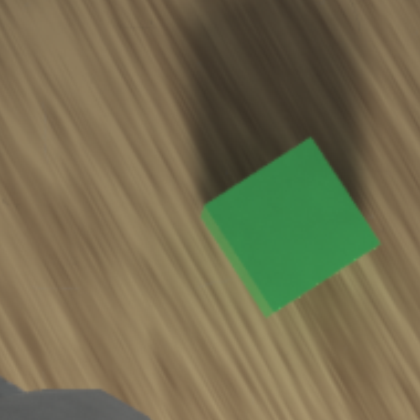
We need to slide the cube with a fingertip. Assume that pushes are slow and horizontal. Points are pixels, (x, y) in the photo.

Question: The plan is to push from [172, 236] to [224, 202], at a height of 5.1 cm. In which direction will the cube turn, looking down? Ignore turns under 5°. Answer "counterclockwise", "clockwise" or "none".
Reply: clockwise
